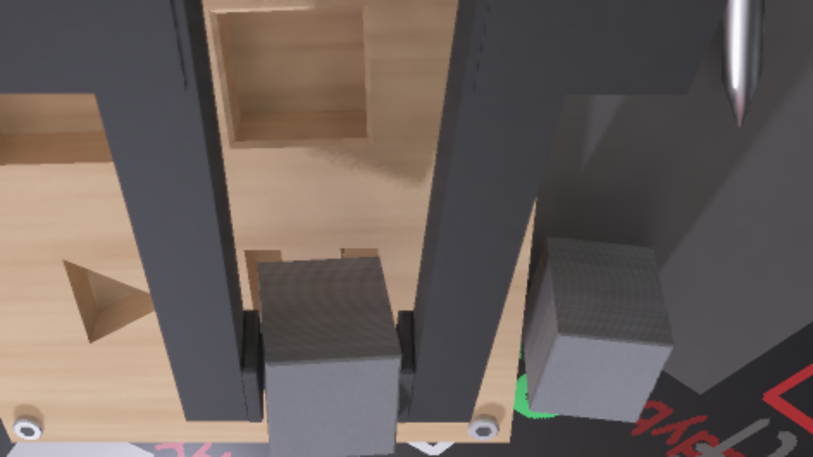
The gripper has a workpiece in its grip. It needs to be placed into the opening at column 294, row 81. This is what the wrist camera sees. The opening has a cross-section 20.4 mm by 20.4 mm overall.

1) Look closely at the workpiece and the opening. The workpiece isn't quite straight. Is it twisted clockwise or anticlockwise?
clockwise
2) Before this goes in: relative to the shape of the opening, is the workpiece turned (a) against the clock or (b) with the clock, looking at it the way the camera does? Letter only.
b
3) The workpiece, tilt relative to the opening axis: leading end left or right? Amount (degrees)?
8° left
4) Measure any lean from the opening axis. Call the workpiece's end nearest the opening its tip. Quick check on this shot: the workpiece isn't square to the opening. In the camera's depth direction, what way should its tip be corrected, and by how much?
Toward the camera, 7°
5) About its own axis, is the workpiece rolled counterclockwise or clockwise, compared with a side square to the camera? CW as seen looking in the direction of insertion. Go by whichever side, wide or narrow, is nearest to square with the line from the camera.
Clockwise
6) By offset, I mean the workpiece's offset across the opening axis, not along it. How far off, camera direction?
32 mm too far from the camera.
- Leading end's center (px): (318, 308)
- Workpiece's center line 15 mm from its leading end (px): (327, 366)
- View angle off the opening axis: 31°
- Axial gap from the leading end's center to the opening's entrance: 12 mm
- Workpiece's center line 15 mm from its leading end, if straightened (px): (312, 374)
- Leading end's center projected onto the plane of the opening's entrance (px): (322, 260)
